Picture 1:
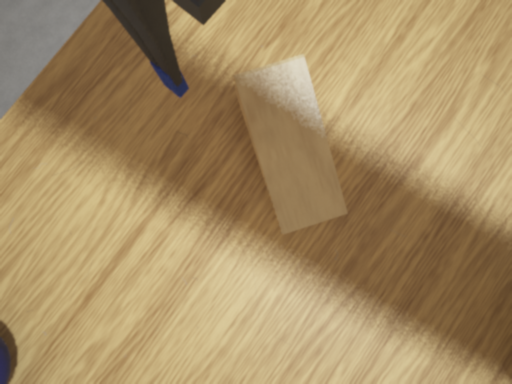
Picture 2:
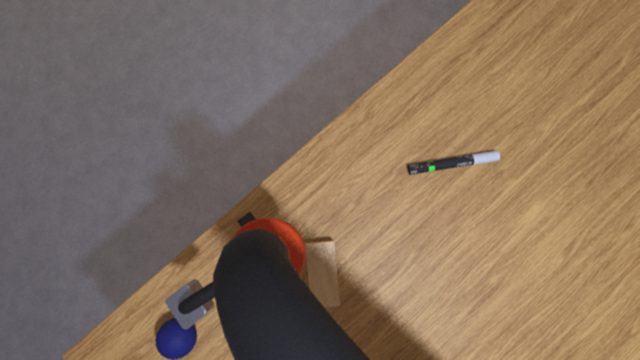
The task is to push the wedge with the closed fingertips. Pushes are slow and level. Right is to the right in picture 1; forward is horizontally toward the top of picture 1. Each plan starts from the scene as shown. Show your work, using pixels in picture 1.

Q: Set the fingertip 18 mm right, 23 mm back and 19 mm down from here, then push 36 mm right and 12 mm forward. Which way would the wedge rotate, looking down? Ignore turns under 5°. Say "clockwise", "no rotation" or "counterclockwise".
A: Center of mass: (285, 130)
Path: (212, 135) to (272, 117)
Looking along the push, its line passes 9 mm left of the center of mass.
Pushing on the left turns it clockwise.
Answer: clockwise

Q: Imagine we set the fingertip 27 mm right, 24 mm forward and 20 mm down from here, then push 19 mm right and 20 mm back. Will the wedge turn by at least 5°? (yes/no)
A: Center of mass: (285, 130)
Path: (229, 64) to (258, 95)
Looking along the push, its line passes 2 mm left of the center of mass.
That leaves almost no lever to turn it.
Answer: no

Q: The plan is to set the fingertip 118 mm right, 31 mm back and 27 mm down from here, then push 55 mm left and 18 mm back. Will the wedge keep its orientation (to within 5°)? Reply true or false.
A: Center of mass: (285, 130)
Path: (372, 151) to (285, 179)
Looking along the push, its line passes 29 mm left of the center of mass.
Pushing on the left turns it clockwise.
Answer: false

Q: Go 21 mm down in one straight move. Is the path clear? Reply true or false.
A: Path of the gripper's tip: (176, 86) to (185, 101)
Height above the table: 32 mm to 11 mm
Nothing is in the way.
Answer: true

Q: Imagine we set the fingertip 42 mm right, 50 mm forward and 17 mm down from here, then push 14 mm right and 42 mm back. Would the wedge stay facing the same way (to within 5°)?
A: Center of mass: (285, 130)
Path: (252, 22) to (274, 86)
Looking along the push, its line passes 1 mm left of the center of mass.
That leaves almost no lever to turn it.
Answer: Yes

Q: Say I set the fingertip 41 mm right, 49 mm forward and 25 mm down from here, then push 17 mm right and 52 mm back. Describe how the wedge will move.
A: Center of mass: (285, 130)
Path: (250, 31) to (276, 108)
The line of the push goes through the center of mass.
That leaves almost no lever to turn it.
Answer: It slides along with almost no turn.

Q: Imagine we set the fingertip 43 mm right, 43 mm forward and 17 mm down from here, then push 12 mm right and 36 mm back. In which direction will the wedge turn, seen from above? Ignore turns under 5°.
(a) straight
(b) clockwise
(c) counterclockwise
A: Center of mass: (285, 130)
Path: (254, 33) to (273, 88)
The line of the push goes through the center of mass.
That leaves almost no lever to turn it.
Answer: a
